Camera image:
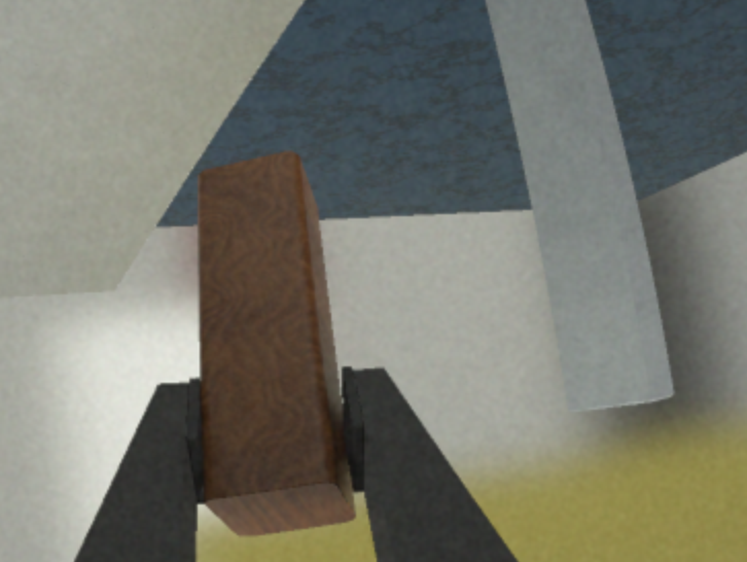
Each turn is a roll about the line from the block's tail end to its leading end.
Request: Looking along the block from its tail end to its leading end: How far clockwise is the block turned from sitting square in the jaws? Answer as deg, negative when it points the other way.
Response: -12.9
